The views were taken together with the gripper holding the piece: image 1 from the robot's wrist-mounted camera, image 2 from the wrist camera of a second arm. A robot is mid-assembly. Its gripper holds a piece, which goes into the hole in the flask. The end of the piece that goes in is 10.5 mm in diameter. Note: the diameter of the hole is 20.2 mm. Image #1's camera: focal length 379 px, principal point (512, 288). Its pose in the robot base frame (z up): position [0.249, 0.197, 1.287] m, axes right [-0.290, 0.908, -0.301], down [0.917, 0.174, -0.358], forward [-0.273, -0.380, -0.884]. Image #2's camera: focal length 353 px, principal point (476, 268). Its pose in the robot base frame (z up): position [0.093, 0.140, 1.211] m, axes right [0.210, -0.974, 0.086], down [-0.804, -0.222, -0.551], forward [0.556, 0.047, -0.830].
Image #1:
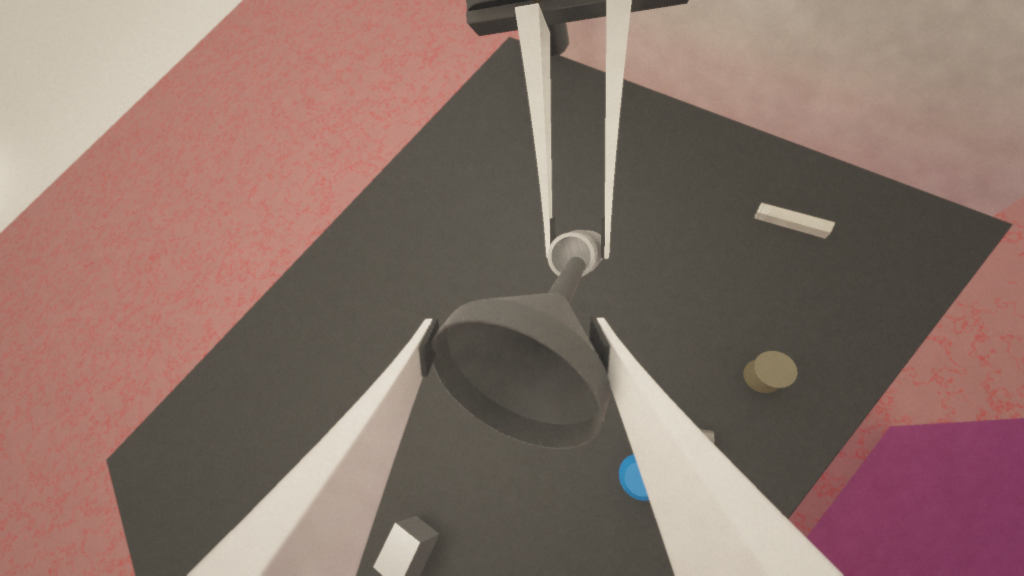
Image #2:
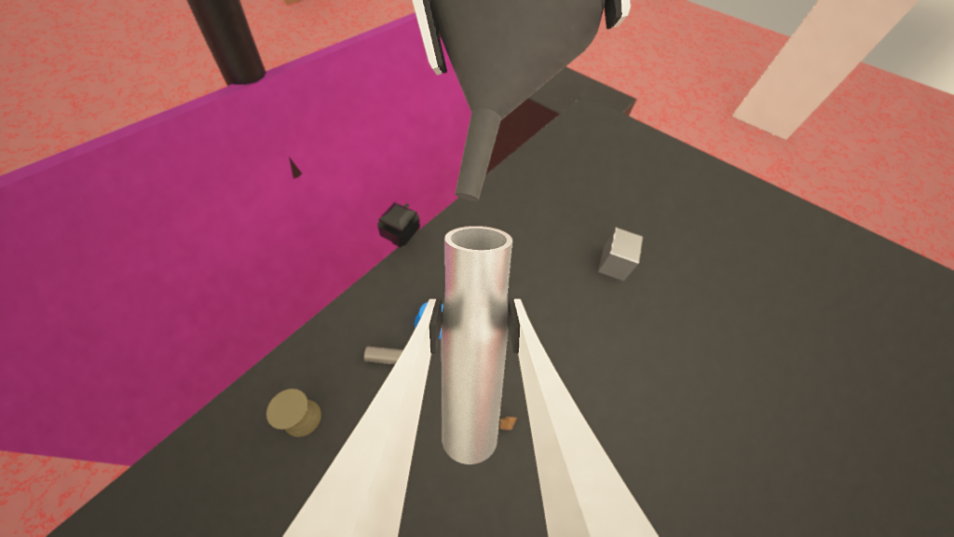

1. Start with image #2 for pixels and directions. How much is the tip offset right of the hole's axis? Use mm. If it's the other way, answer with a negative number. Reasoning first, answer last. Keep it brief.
Tip at (466, 197), hole at (478, 238)
Gap along the axis ≈ 14.1 mm
Pushed straight in, it lands at (465, 234)
Its miss has a component of 13.0 px left
Scale that way ≈ 2.77 px/mm
Offset = 13.0 / 2.77 = 4.7 mm
Answer: -4.7
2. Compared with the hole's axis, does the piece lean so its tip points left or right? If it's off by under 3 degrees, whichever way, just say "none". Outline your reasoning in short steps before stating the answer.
Tip at (466, 197)
50 mm back along its center line: (499, 60)
If it were straight, that would be at (471, 22)
The difference has a component of 30.8 px right
At about 3.15 px/mm, that's 30.8 / 3.15 = 9.8 mm
Its rear end leans asin(9.8 / 50) = 11° that way, so its tip points left
Answer: left
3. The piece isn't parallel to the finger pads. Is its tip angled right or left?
left
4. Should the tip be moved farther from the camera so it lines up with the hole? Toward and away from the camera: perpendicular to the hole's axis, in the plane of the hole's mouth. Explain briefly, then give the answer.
Tip at (466, 197), hole at (478, 238)
Gap along the axis ≈ 14.1 mm
Pushed straight in, it lands at (465, 234)
Its miss has a component of 3.1 px farther from the camera
Scale that way ≈ 1.06 px/mm
Offset = 3.1 / 1.06 = 2.9 mm
Answer: no
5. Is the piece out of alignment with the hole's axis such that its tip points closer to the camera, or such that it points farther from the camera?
closer
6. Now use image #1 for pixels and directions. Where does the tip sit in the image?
(576, 264)
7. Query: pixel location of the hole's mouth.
(570, 256)
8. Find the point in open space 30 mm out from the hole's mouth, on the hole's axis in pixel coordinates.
(561, 260)
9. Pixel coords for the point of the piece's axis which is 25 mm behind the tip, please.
(559, 296)
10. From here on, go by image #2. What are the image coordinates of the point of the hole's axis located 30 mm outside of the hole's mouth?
(482, 151)
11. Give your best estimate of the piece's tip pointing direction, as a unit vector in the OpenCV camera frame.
[-0.23, 0.97, -0.04]
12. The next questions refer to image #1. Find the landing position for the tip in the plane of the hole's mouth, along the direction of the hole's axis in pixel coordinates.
(580, 262)
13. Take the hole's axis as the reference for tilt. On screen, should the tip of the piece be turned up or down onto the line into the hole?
down
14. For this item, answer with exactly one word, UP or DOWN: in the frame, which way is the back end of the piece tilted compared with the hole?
DOWN
